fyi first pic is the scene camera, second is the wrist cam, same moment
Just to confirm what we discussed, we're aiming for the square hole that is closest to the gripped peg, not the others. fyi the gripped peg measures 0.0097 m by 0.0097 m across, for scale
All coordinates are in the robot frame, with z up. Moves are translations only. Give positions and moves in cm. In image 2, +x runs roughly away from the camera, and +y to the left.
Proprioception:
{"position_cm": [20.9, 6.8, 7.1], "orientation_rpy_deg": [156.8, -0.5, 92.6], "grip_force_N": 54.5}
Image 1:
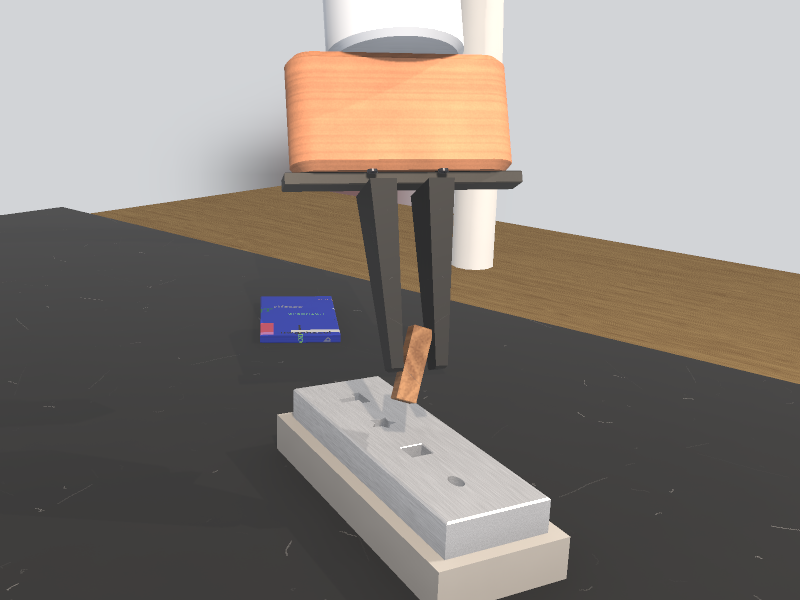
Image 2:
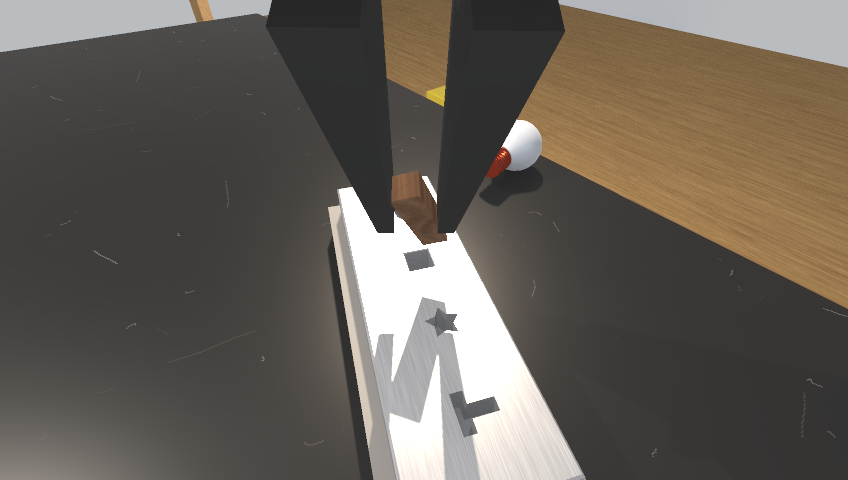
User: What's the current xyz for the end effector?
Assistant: [20.9, 6.8, 7.1]
